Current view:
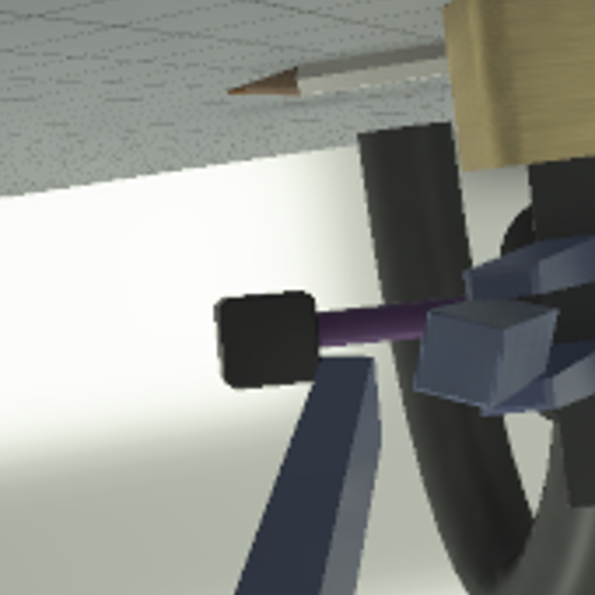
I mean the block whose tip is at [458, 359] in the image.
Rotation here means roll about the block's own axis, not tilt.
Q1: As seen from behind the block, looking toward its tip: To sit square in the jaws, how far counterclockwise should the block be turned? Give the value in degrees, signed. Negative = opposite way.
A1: -19
